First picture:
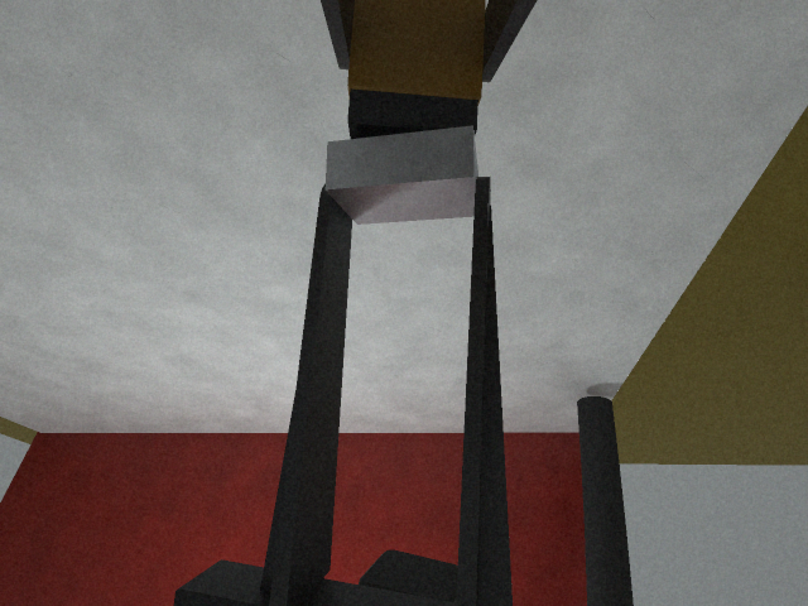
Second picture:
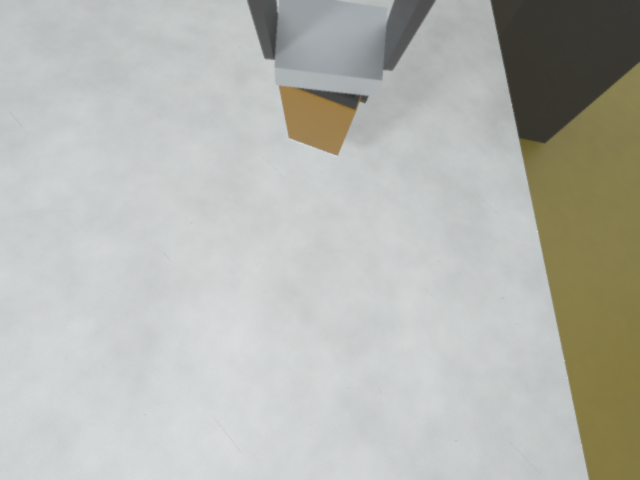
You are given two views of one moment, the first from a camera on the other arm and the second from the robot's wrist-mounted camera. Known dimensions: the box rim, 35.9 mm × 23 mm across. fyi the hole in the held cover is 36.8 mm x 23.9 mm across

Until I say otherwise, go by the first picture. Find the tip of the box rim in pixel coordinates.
[410, 146]
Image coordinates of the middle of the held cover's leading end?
[408, 158]
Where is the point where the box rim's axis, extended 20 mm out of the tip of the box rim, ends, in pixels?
[405, 209]
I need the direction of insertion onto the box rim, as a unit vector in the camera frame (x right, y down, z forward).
[0.06, -0.99, 0.13]
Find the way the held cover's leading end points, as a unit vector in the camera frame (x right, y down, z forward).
[0.01, -0.98, 0.17]
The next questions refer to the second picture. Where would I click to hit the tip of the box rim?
[327, 61]
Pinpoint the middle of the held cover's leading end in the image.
[327, 57]
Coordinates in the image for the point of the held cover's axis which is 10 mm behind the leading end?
[330, 44]
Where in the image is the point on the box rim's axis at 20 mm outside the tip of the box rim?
[330, 35]
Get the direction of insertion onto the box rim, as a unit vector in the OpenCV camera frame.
[-0.04, -0.03, 1.00]
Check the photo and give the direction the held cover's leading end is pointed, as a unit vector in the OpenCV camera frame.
[-0.10, 0.00, 1.00]
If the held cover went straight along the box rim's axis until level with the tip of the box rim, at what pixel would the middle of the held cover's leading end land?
[326, 62]
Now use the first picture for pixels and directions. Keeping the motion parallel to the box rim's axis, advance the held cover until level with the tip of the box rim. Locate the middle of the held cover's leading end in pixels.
[408, 146]
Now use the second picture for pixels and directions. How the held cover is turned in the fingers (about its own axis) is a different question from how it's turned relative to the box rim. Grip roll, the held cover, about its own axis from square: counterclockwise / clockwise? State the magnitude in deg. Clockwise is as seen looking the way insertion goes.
0.0°
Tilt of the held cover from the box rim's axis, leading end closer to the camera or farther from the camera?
Closer
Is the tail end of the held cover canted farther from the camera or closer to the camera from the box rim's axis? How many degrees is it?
Farther, 1.8°
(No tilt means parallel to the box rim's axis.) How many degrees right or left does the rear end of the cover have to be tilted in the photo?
3.3° left.
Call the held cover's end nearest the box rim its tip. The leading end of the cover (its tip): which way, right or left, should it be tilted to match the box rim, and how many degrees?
Right, 3.3°
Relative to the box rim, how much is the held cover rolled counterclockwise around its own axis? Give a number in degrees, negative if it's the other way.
+15.3
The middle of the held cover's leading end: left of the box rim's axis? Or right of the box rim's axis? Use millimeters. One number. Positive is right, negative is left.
-0.4
